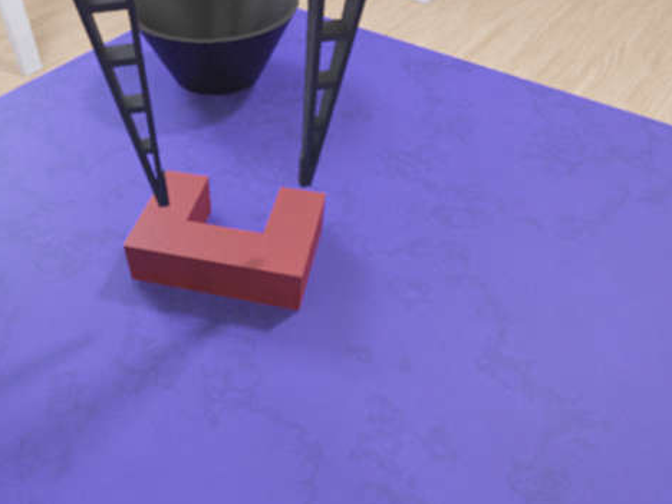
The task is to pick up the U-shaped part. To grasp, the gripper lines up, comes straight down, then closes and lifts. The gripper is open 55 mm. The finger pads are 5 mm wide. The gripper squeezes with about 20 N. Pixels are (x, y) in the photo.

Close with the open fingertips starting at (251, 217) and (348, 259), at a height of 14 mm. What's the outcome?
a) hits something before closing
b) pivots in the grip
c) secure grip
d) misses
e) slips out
c
